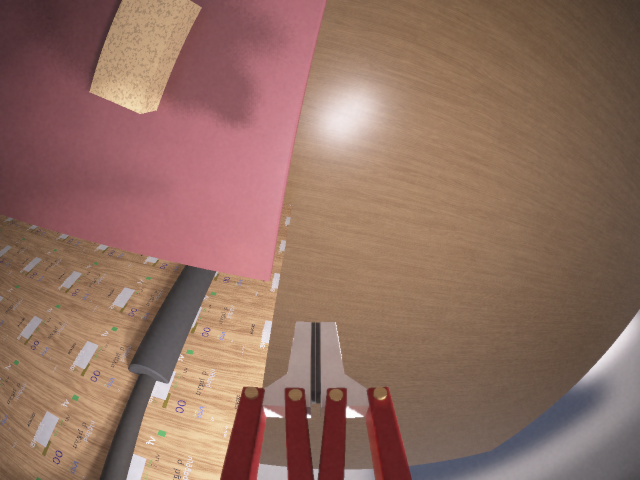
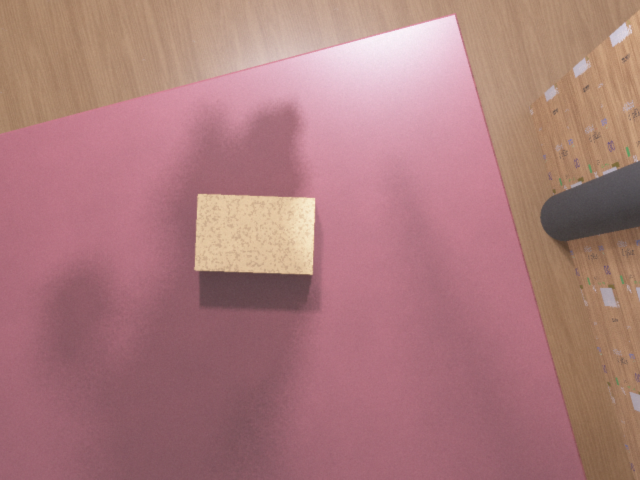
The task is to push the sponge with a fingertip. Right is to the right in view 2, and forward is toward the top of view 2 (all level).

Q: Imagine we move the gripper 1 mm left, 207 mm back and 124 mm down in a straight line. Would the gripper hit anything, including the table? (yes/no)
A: no
